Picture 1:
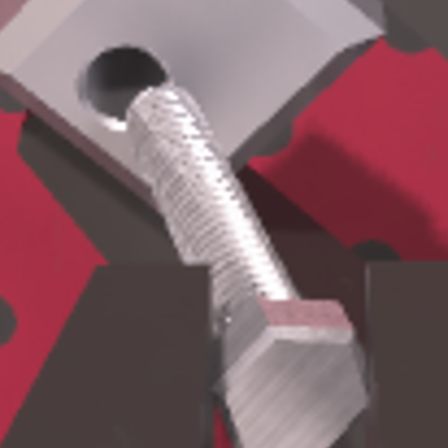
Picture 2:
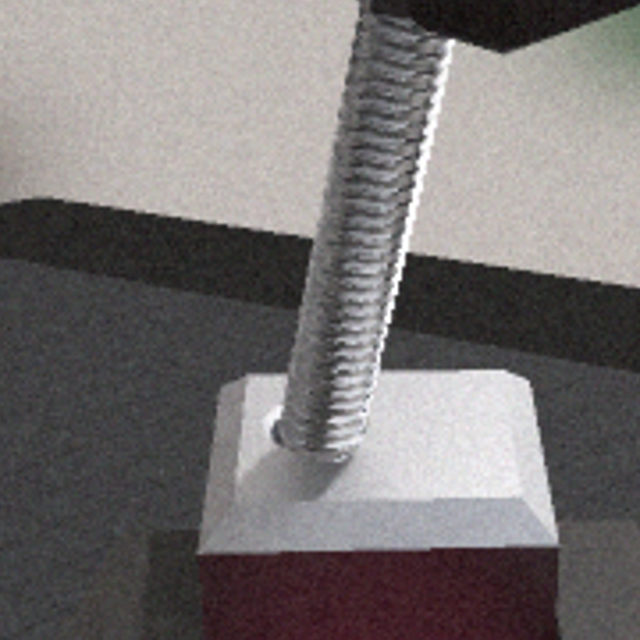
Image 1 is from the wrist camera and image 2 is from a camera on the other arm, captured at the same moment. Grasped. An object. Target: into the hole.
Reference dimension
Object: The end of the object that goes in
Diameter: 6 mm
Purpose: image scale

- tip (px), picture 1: (161, 118)
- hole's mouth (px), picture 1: (125, 87)
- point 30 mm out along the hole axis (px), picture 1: (95, 301)
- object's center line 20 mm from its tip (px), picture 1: (223, 244)
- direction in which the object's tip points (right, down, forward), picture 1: [-0.27, -0.39, 0.88]
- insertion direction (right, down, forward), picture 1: [-0.01, -0.43, 0.90]
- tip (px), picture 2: (319, 435)
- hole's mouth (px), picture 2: (315, 424)
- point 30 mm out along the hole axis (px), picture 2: (298, 19)
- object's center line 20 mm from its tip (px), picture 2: (369, 200)
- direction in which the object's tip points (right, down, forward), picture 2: [-0.18, 0.78, 0.60]
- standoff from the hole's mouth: 1 mm
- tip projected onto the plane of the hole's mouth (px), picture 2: (320, 449)
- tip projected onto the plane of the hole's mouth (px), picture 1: (162, 111)

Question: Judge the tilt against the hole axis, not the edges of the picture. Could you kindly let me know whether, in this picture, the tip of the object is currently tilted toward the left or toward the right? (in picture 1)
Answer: The tip is tilted toward the left.

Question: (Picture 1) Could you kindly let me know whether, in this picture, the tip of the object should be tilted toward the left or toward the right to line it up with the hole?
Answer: The tip should be tilted toward the right.

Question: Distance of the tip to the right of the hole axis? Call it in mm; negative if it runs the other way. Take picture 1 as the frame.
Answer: 3

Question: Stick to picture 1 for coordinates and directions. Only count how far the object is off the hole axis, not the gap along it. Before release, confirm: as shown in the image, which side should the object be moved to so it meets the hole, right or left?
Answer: Left

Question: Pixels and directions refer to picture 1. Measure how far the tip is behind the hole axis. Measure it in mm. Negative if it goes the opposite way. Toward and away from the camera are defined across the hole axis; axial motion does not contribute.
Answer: 2

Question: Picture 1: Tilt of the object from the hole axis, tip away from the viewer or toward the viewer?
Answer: away

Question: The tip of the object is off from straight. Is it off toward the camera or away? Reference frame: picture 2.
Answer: away

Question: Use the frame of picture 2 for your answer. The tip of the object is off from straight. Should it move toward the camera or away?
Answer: toward
